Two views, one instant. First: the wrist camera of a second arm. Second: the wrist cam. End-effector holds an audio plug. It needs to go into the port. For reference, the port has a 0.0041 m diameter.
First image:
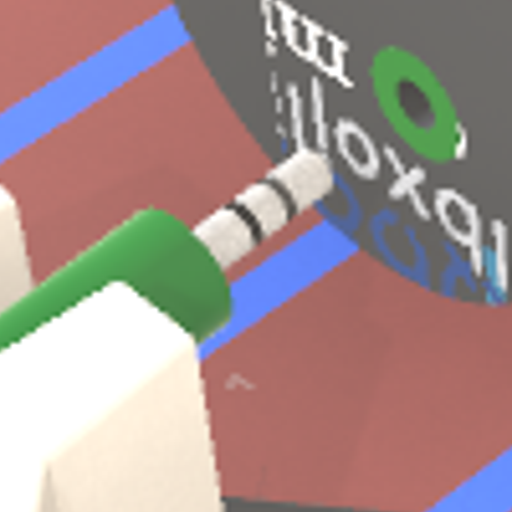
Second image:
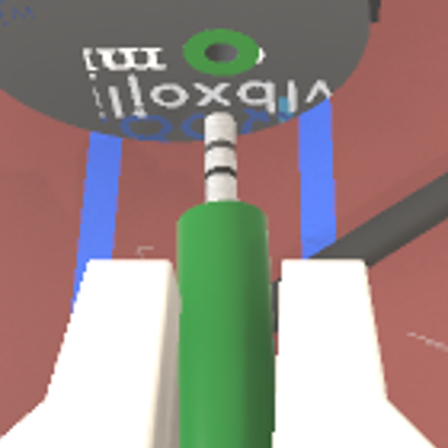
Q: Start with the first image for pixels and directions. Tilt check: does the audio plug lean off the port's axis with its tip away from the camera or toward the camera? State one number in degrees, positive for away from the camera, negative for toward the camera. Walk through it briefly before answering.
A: If it were straight, the audio plug would be seen about 62° from end-on
It's seen about 60° from end-on
Its back end leans 62 - 60 = 2° toward the camera, so its tip points away from the camera
Final answer: 2
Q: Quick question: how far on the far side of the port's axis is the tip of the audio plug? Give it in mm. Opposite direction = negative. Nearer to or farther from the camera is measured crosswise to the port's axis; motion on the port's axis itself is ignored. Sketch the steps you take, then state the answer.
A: The first image: tip at (319, 167), port at (416, 104)
The second image: tip at (219, 117), port at (221, 52)
Let g be the gap along the axis, d the offset away from the first image's camera, and s the offset downward in the first image
s ≈ -0.1 mm
In the first image it looks 8.3 mm out along the axis: 0.87 g + 0.5 d = 8.3
In the second image it looks 0.0 mm across the axis (right is positive): -0.59 d + 0.81 s = 0.0
Solving: g = 9.6 mm, d = -0.1 mm
Final answer: -0.1
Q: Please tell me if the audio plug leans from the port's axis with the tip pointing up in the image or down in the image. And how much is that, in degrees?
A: Up, 3 deg
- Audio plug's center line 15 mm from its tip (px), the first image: (172, 276)
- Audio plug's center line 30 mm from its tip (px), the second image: (227, 363)
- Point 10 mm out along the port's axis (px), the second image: (218, 121)
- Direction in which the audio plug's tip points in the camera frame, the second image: [-0.10, -0.76, 0.65]
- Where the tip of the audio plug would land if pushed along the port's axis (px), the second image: (222, 51)
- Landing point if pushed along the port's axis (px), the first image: (416, 102)
